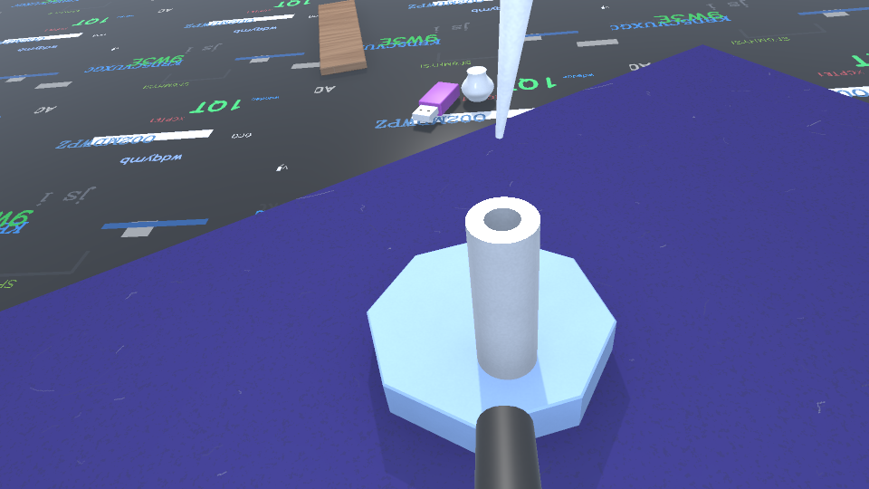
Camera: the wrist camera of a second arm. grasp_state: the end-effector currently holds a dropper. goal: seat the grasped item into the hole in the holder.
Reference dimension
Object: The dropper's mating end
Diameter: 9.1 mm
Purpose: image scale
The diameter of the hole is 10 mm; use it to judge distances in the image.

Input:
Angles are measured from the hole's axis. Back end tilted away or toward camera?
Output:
toward
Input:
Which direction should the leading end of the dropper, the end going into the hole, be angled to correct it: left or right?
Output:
right
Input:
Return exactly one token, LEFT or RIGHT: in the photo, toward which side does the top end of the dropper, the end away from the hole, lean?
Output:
RIGHT
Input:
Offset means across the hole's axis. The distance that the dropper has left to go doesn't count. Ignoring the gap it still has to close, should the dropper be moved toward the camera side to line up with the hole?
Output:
Yes
